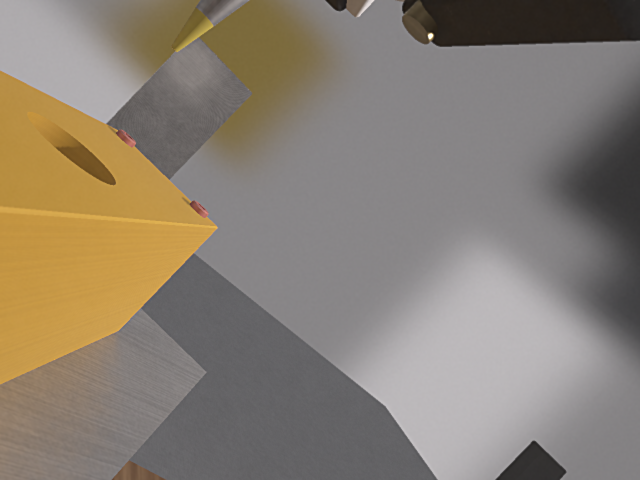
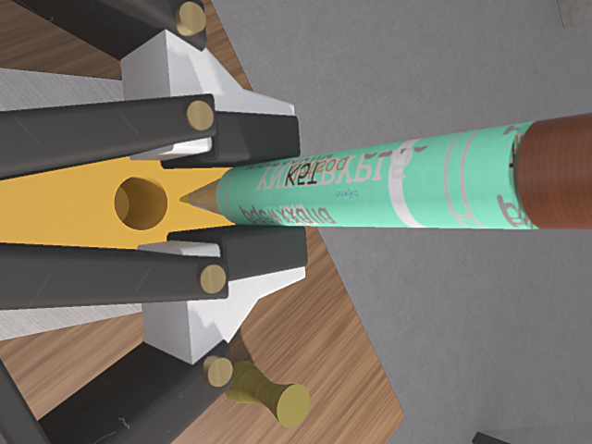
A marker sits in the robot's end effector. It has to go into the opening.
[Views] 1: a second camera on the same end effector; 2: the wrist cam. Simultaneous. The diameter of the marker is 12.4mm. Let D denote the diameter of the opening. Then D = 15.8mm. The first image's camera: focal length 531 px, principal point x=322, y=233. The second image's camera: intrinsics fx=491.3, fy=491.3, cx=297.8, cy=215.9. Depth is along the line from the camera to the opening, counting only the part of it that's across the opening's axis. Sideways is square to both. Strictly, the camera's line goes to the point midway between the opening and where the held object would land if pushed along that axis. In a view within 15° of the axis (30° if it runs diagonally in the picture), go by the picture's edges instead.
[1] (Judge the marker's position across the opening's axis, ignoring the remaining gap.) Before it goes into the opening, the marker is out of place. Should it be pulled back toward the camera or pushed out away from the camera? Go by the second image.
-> Pulled back

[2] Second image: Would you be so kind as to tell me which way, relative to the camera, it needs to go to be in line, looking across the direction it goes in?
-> Toward the camera
